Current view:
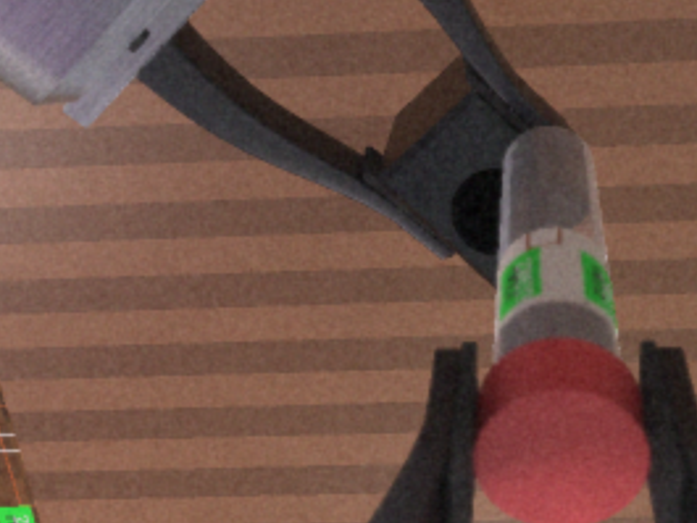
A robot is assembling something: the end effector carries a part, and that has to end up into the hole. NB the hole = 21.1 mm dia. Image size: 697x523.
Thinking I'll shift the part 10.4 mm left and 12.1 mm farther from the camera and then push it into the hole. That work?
Yes. It's already straight, so go ahead.
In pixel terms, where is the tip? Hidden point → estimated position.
(548, 166)
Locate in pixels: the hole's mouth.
(499, 212)
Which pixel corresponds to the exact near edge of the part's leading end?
(549, 128)
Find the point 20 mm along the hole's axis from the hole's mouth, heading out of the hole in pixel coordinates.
(497, 255)
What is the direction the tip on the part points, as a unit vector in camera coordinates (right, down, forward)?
[0.01, -0.45, 0.89]
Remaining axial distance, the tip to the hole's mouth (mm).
2.9 mm
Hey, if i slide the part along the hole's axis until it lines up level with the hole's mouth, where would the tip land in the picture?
(548, 160)
